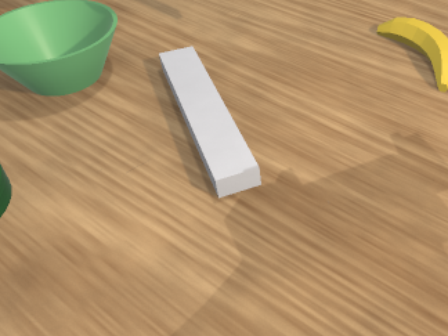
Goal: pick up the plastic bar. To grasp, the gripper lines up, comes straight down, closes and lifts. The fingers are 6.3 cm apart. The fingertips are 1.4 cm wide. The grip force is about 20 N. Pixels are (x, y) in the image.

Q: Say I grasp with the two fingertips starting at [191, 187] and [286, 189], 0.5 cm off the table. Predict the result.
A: A finger catches its edge, and pushes it aside.
